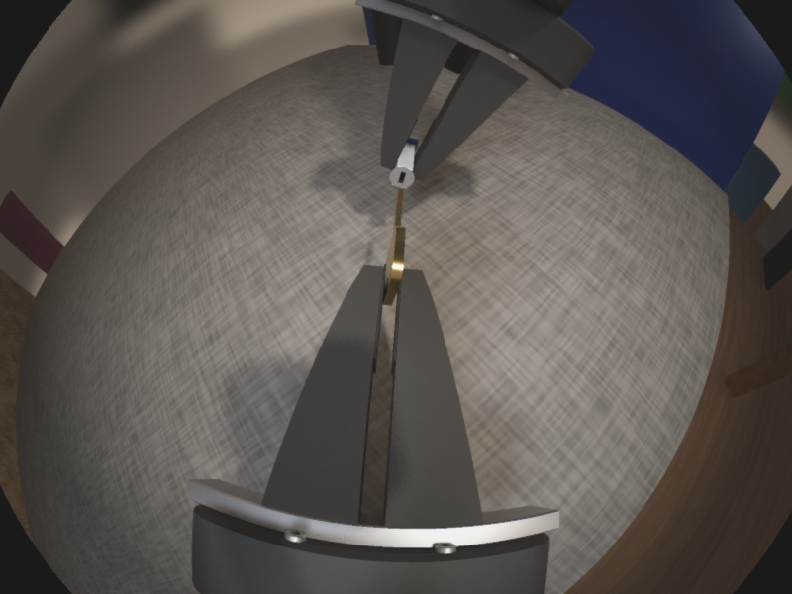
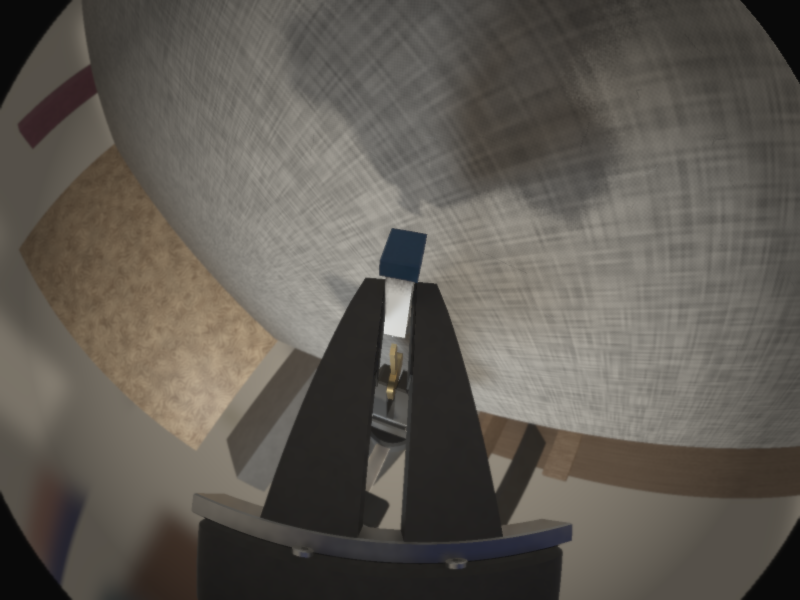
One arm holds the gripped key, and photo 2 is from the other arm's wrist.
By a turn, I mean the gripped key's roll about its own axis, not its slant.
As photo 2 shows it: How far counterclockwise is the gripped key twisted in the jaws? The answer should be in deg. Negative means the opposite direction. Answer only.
7

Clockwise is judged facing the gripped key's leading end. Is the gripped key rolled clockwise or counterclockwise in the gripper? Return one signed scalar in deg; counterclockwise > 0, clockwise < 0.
7

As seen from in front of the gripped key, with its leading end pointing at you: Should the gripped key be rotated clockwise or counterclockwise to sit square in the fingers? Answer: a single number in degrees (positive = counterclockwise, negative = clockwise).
-7

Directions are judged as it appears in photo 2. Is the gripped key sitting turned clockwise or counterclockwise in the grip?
counterclockwise
